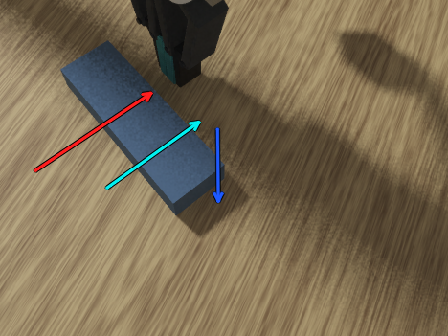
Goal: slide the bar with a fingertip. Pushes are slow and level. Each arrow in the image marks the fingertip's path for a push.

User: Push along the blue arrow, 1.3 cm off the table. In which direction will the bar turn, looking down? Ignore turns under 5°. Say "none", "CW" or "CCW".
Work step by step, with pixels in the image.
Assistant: The push goes from (217, 129) to (218, 201).
In the image, it goes mostly down.
The center of mass is at (139, 122).
The push's line passes right of the center of mass.
Pushing down, right of the center of mass, turns it clockwise.
Answer: CW
